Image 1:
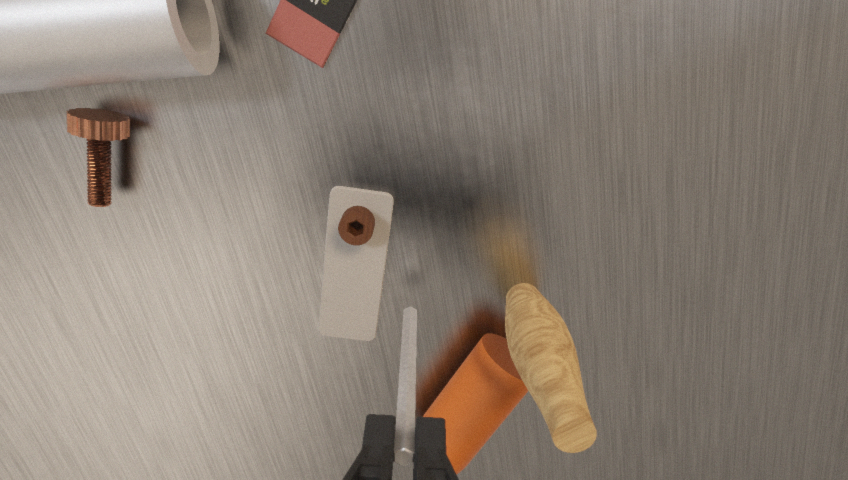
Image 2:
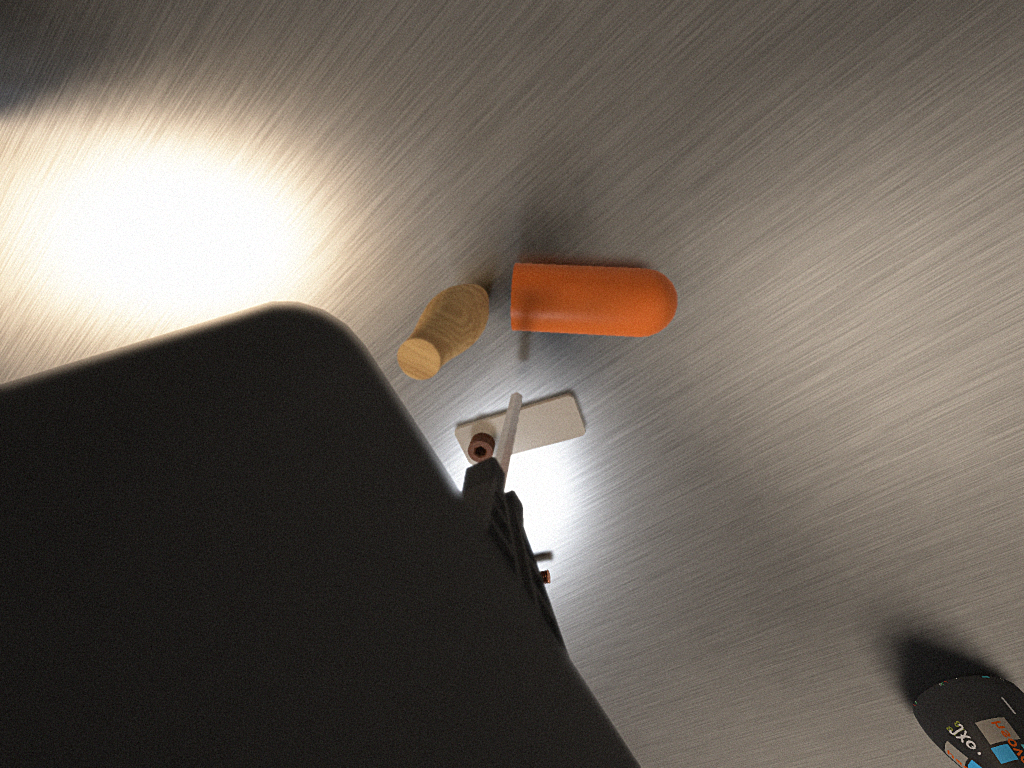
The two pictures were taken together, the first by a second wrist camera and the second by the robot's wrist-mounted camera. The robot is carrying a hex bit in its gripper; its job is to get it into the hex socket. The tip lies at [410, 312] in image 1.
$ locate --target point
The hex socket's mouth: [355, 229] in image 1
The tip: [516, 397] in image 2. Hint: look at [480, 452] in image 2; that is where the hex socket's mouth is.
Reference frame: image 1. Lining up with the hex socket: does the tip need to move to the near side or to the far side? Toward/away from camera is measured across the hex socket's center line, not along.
Near side
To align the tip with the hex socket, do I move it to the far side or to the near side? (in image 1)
Near side
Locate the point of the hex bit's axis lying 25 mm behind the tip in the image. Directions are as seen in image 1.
[408, 347]
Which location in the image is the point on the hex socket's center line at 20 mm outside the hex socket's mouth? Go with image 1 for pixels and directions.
[348, 249]
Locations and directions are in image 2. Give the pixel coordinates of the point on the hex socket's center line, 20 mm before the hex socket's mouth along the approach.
[473, 475]
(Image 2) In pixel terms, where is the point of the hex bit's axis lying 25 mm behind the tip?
[510, 423]
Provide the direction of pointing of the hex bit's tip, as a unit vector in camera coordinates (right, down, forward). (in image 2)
[0.09, -0.40, 0.91]
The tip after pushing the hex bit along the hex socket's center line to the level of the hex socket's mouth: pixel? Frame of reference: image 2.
[517, 393]
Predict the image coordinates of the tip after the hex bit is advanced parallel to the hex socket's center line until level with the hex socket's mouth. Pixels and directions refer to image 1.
[410, 307]
